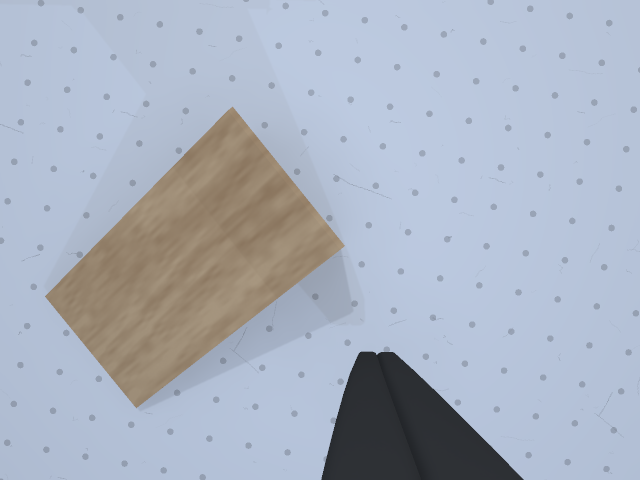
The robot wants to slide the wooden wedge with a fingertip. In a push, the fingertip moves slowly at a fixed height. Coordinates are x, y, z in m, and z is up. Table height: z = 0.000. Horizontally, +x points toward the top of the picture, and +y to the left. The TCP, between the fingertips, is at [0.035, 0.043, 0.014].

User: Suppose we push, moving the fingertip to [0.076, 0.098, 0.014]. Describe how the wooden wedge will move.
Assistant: It slides along with almost no turn.

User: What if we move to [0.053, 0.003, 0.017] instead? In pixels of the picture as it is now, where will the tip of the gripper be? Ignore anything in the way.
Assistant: [483, 320]
